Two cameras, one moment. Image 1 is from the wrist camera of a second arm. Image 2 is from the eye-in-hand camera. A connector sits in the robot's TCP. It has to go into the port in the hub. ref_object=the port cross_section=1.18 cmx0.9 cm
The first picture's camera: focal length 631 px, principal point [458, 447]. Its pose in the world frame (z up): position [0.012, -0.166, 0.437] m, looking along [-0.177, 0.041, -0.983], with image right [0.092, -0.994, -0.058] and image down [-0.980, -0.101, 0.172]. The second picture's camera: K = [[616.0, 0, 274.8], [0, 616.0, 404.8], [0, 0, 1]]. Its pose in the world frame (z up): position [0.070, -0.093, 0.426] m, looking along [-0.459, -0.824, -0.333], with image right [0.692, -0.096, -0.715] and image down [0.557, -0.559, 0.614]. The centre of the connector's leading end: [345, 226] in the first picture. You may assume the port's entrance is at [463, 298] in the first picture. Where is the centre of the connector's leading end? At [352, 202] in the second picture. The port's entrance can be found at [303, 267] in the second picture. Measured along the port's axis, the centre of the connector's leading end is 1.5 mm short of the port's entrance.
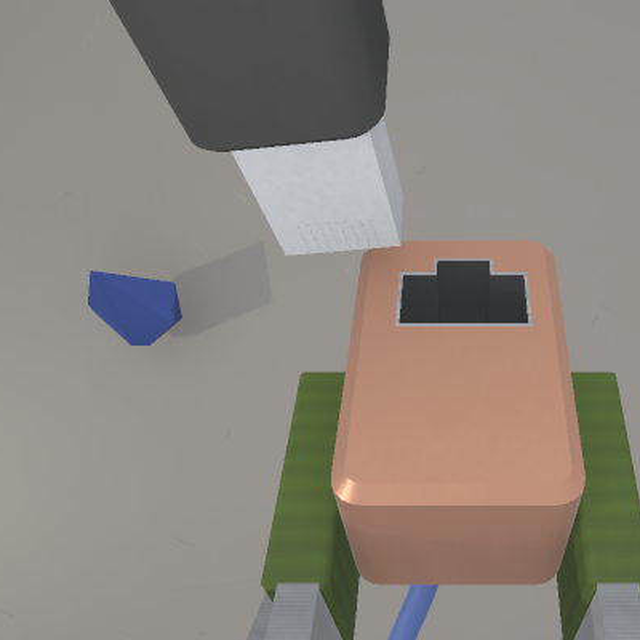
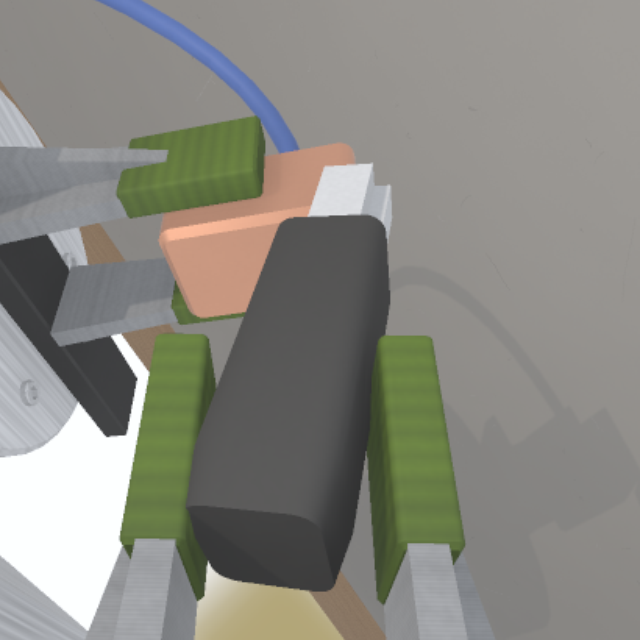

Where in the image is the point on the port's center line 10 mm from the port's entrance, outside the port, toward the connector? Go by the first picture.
[464, 203]
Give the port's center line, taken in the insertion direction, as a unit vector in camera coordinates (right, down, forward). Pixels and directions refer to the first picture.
[0.00, 0.58, 0.81]
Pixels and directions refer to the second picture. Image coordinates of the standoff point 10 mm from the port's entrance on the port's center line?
[304, 311]
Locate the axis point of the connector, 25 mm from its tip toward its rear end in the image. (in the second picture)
[322, 318]
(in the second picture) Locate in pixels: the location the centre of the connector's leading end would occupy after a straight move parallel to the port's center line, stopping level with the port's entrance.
[351, 196]
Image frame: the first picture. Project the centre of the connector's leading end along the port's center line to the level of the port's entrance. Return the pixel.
[347, 239]
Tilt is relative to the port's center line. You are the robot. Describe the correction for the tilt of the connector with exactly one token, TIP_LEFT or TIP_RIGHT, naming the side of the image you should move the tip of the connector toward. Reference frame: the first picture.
TIP_LEFT
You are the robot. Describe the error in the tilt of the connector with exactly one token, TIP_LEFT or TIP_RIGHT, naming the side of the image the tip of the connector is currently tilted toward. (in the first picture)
TIP_RIGHT
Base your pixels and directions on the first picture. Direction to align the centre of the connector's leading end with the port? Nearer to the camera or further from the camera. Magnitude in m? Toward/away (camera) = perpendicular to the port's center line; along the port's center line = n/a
0.010 m nearer
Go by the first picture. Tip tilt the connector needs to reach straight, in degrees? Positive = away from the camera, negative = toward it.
-10.4°
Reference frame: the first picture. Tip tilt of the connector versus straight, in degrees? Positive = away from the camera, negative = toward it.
+10.4°
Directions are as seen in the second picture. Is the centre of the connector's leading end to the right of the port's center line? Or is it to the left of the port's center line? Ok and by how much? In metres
0.008 m right
